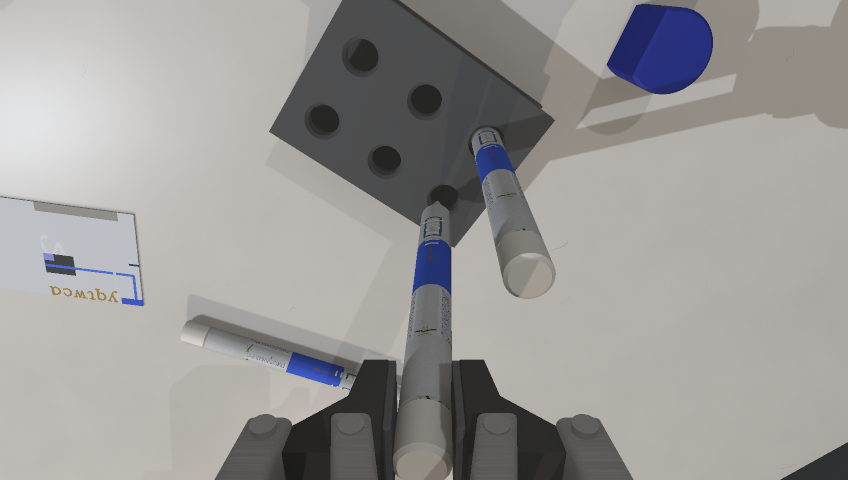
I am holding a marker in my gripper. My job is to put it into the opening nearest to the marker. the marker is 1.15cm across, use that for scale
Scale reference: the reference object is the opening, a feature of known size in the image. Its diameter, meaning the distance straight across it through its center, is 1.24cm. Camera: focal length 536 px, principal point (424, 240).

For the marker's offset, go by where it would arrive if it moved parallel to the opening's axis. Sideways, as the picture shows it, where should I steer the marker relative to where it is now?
Further right

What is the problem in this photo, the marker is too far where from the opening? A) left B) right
A
